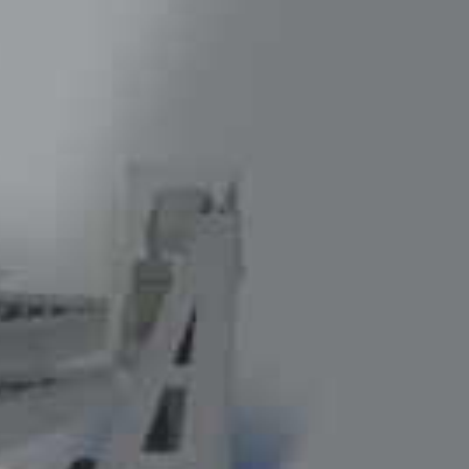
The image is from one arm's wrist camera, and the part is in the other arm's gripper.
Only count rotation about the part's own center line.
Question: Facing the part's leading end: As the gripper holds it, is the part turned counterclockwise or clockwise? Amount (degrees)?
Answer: 27.2 degrees counterclockwise
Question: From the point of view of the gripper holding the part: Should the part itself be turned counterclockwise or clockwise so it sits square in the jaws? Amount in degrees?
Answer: 27.2 degrees counterclockwise
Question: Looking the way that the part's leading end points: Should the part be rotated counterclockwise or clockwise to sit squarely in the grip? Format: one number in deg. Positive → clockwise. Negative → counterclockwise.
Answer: -27.2
